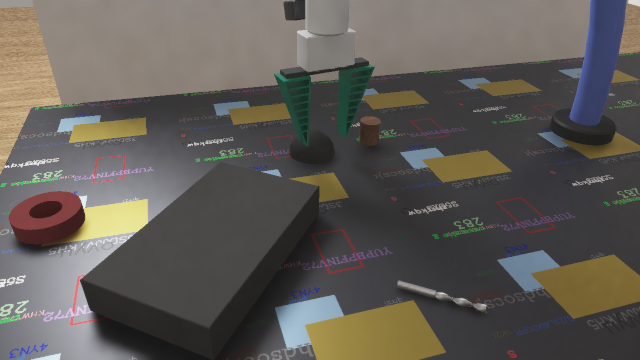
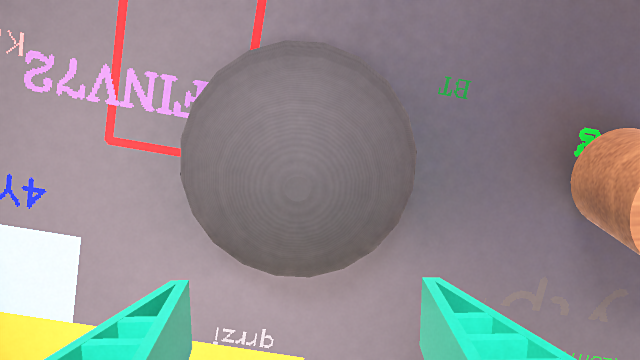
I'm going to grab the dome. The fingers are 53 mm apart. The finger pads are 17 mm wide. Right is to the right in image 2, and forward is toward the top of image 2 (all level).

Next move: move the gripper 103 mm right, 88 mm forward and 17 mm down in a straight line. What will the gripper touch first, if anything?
The dome
